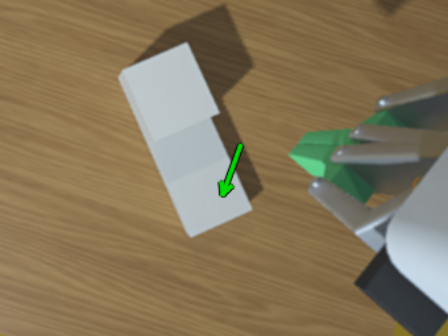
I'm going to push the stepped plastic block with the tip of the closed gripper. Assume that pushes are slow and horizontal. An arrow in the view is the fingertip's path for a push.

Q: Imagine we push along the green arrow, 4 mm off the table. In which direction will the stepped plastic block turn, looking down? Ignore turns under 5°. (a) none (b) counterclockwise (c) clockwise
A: c
